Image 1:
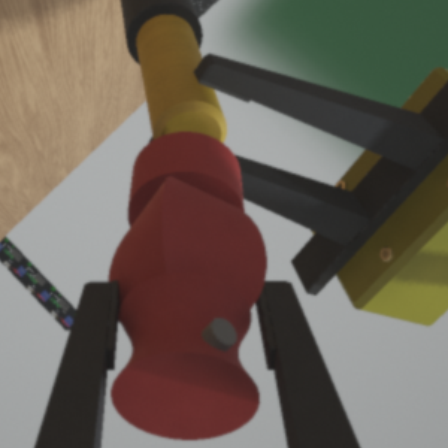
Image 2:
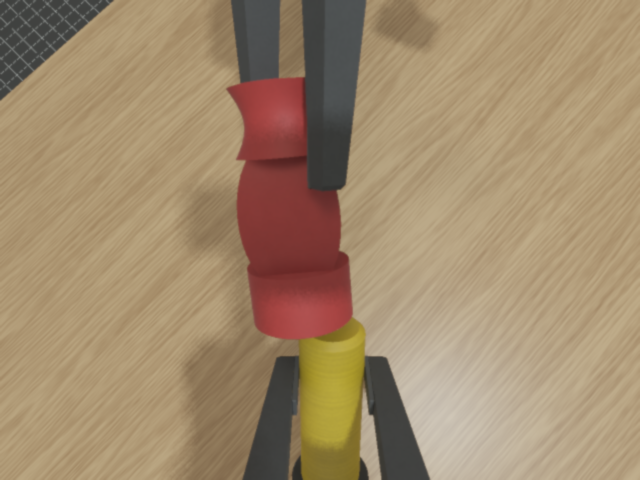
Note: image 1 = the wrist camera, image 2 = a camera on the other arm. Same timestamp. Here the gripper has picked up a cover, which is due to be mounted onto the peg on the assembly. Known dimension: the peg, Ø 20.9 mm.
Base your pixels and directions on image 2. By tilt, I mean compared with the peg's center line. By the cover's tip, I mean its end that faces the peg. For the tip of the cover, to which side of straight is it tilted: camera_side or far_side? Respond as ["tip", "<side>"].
["tip", "camera_side"]
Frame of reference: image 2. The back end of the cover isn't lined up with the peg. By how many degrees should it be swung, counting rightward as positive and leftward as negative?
+5°
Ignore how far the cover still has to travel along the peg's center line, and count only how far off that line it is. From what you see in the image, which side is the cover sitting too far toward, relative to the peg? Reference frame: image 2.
The left
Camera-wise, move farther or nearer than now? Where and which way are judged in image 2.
Farther
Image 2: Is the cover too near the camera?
Yes
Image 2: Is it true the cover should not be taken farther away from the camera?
No
